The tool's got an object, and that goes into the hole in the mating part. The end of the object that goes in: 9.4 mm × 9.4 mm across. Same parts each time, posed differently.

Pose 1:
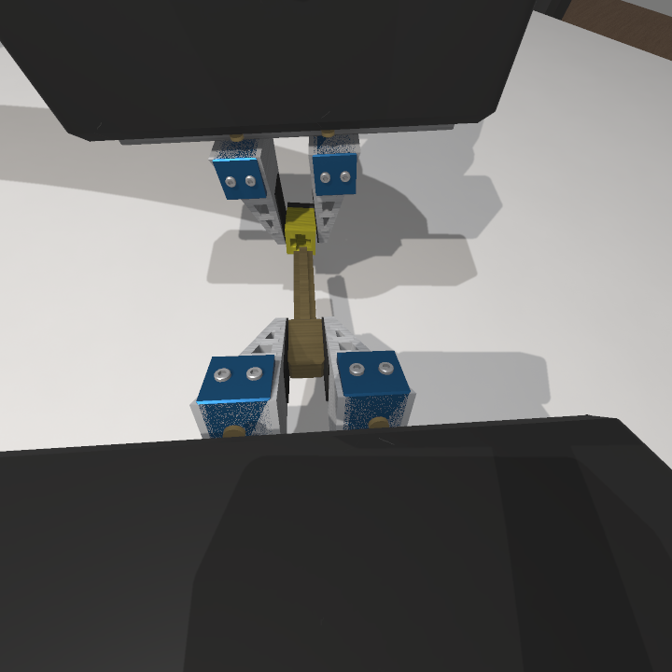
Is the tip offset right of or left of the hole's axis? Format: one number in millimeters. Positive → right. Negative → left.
1.5

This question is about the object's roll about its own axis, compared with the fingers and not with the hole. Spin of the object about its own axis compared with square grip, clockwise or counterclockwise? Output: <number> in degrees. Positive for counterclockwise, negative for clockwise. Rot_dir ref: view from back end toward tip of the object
0.0

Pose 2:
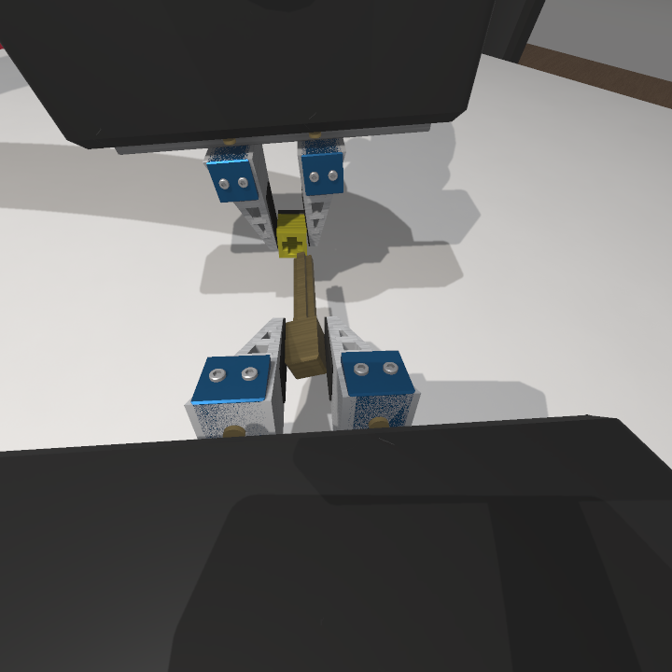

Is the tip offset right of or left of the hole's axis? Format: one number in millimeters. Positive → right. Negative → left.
5.6

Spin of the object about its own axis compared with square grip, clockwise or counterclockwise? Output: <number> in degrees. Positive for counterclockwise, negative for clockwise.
16.6
